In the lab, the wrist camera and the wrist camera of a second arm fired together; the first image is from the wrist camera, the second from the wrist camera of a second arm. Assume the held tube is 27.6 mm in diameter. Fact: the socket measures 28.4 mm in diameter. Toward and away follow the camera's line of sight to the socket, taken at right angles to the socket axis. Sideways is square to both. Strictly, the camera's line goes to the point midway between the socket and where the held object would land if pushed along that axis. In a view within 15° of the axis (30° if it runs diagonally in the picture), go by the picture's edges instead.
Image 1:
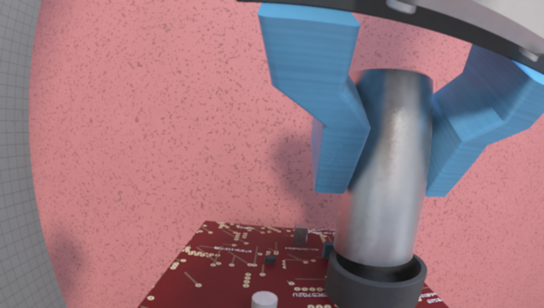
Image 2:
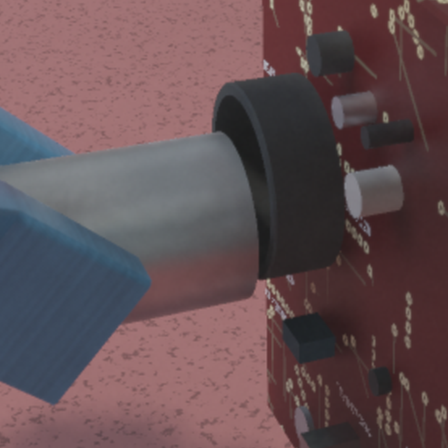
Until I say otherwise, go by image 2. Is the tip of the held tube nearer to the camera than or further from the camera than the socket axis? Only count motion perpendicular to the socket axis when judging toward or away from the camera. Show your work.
Image 2: tip at (231, 215), socket at (241, 181)
Image 1: tip at (373, 248), socket at (379, 260)
Let g be the gap along the axis, d the offset away from image 2's camera, and s the offset downward in image 2
s ≈ 5.1 mm
In image 2 it looks 2.5 mm out along the axis: 0.96 g + 0.27 d = 2.5
In image 1 it looks -2.9 mm across the axis (right is positive): 0.57 d - 0.82 s = -2.9
Solving: g = 2.0 mm, d = 2.2 mm
So: further

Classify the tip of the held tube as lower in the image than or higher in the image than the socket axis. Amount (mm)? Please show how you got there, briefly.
Tip at (231, 215), socket at (241, 181)
Gap along the axis ≈ 1.9 mm
Pushed straight in, it lands at (242, 213)
Its miss has a component of 31.6 px toward the bottom of the picture
Scale that way ≈ 6.17 px/mm
Offset = 31.6 / 6.17 = 5.1 mm
So: 5.1 mm lower

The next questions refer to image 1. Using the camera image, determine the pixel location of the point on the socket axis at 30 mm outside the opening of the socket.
(394, 167)

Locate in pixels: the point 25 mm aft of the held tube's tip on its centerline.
(385, 174)

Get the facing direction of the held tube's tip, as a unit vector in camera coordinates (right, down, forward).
[-0.07, 0.99, 0.07]

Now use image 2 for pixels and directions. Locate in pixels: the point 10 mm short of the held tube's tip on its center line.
(170, 226)

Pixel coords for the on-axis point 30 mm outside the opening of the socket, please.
(52, 214)

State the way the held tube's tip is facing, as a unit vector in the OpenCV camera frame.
[0.88, -0.14, 0.45]

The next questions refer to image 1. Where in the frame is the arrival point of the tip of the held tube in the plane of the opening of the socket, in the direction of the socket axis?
(372, 253)
